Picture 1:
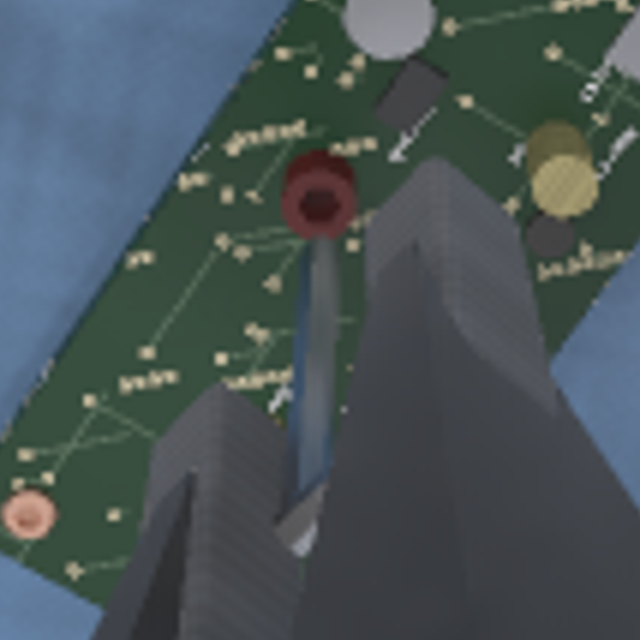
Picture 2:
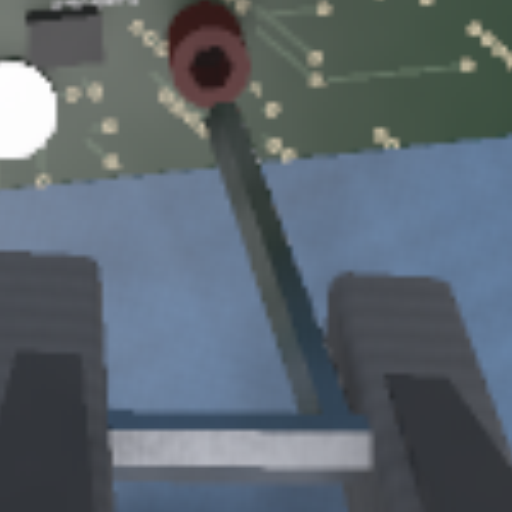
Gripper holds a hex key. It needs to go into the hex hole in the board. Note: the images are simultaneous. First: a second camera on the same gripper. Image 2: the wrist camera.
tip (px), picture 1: [320, 250]
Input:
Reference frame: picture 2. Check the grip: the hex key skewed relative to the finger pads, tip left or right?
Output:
left
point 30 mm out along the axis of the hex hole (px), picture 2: [263, 289]
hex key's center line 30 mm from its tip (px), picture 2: [308, 364]
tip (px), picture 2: [223, 120]
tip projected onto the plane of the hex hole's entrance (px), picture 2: [210, 65]
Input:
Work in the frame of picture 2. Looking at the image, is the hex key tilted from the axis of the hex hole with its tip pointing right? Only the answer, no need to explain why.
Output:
no
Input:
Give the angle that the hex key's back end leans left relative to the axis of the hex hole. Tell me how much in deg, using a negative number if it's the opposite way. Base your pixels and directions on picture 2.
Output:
-3
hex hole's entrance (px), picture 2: [210, 68]
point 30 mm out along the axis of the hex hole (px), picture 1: [316, 373]
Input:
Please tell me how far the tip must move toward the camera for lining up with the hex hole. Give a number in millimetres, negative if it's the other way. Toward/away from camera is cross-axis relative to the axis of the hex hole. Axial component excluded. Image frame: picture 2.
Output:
-0.2
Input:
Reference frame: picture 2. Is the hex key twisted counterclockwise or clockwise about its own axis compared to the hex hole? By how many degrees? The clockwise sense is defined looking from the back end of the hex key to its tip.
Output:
Hard to tell from this view: probably between 34° clockwise and 3° clockwise. A closer look or another angle would help.
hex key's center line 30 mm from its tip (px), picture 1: [308, 455]
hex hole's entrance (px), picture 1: [319, 206]
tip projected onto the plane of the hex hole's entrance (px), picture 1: [321, 207]
